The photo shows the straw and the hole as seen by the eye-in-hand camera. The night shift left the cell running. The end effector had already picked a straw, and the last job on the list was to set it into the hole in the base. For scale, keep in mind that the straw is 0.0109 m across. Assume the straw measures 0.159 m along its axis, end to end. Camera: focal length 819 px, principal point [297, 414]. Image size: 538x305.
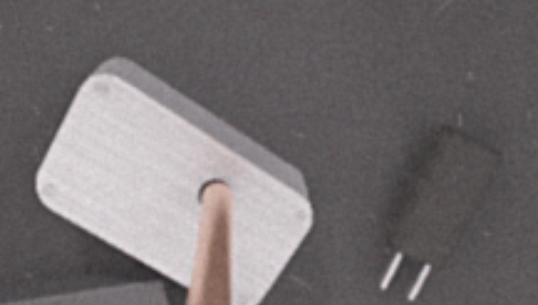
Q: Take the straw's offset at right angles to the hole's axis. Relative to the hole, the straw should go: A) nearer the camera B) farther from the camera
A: B
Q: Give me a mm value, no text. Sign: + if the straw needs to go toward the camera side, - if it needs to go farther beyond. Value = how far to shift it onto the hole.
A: -2
